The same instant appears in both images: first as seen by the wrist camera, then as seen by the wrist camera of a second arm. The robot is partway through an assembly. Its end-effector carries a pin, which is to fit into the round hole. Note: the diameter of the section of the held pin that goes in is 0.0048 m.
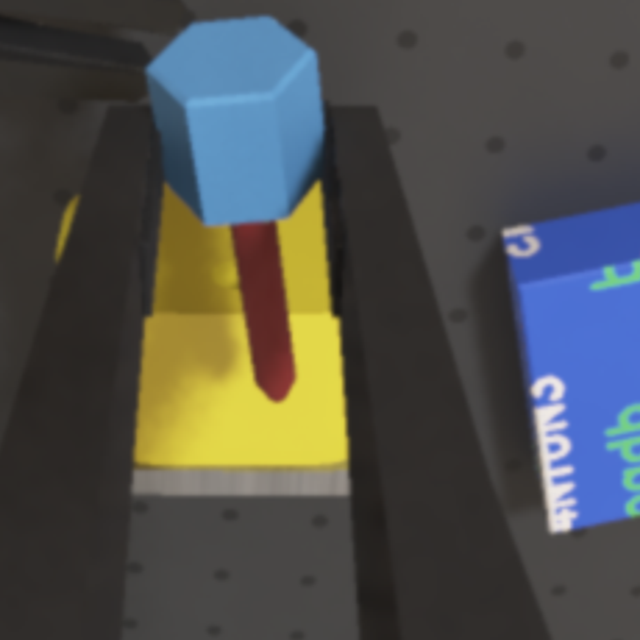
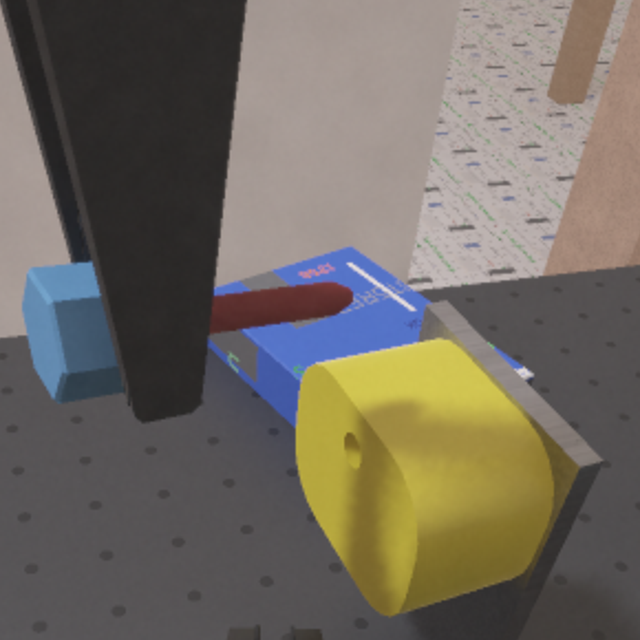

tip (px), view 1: (277, 395)
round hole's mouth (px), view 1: (235, 274)
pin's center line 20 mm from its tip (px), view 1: (258, 262)
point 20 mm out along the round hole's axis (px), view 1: (236, 138)
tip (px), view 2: (348, 296)
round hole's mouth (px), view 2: (352, 450)
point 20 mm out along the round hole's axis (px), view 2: (241, 477)
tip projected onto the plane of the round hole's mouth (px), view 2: (359, 294)
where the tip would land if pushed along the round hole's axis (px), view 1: (277, 407)

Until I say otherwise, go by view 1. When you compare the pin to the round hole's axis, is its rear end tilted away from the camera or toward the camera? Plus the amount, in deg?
toward, 7°

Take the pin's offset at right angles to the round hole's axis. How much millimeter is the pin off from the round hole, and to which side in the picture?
5.2 mm to the right

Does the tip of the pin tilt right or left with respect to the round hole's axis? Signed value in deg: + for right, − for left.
7

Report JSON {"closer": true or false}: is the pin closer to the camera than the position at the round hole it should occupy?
{"closer": true}

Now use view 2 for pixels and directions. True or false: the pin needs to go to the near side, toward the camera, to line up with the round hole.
False

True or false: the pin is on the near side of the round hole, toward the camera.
True
